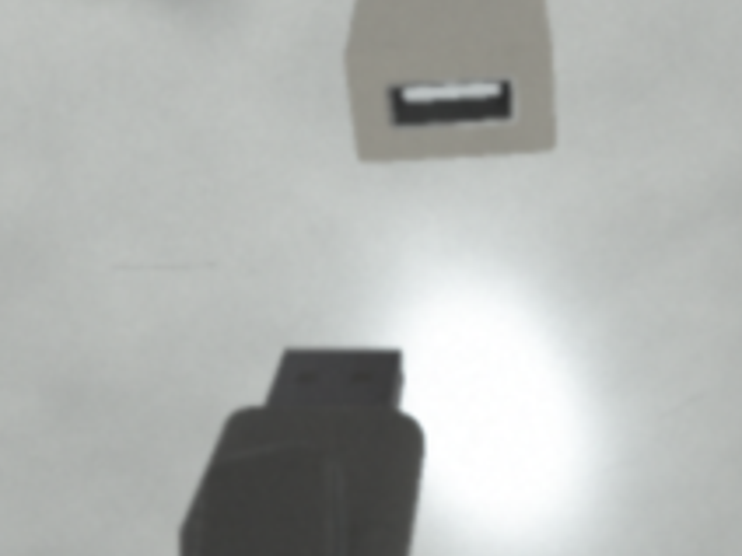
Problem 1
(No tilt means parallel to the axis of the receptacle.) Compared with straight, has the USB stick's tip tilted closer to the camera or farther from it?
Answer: Farther from the camera.

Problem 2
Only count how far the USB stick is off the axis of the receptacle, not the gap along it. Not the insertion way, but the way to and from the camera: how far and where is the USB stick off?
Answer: 21 mm too far from the camera

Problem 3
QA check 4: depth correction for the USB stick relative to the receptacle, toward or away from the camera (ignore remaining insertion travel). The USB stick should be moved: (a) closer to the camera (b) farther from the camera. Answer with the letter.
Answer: a

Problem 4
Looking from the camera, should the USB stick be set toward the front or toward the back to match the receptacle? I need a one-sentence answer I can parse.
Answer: It should be set toward the front.

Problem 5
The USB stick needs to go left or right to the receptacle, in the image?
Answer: Right

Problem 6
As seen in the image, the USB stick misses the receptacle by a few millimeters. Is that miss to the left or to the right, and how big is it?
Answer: To the left, 8 mm

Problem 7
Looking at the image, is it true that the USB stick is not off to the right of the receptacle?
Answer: Yes

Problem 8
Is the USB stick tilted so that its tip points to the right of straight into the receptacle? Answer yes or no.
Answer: yes
